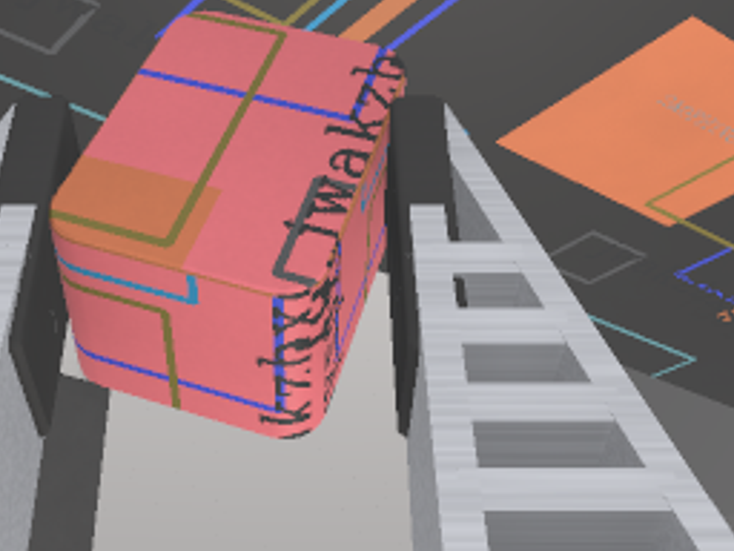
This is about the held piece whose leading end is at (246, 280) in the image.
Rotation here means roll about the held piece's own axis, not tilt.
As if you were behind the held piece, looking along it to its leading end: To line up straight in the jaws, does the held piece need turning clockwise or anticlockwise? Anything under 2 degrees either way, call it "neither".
anticlockwise
